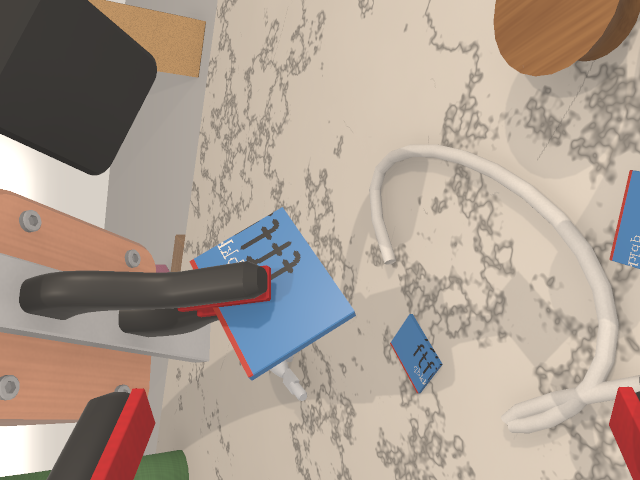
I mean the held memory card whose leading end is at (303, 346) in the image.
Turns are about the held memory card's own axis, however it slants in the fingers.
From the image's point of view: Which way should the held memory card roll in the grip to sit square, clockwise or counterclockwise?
Counterclockwise
